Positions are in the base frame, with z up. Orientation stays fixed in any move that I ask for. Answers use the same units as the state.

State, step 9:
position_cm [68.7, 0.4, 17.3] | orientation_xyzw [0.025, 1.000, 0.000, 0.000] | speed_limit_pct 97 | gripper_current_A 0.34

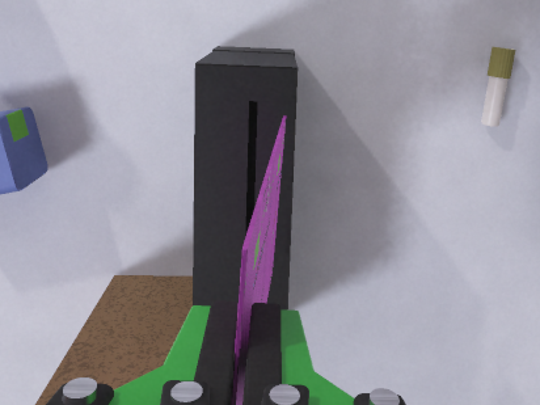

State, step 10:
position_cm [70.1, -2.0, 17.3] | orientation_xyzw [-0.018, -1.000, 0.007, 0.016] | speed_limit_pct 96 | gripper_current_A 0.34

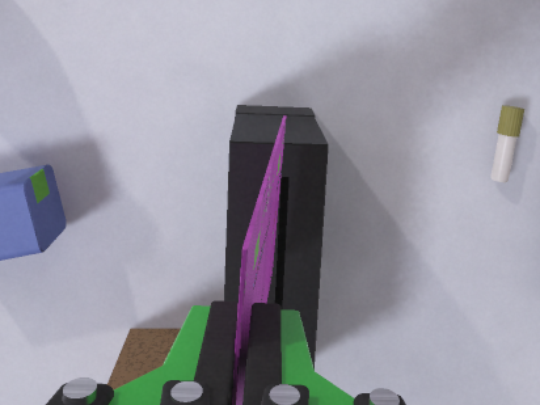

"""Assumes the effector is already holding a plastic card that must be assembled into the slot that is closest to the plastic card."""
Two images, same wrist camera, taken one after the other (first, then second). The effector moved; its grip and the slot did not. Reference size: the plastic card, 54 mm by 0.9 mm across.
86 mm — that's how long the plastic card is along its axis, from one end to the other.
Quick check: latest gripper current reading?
0.34 A
